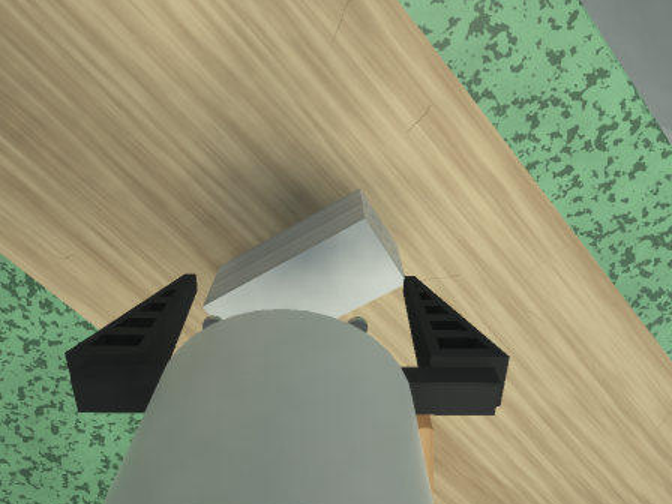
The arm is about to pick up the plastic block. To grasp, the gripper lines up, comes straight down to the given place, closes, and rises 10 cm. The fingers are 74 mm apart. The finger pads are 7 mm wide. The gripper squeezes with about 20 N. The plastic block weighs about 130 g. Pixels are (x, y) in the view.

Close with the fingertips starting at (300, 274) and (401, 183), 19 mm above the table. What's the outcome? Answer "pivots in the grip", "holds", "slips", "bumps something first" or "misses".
bumps something first
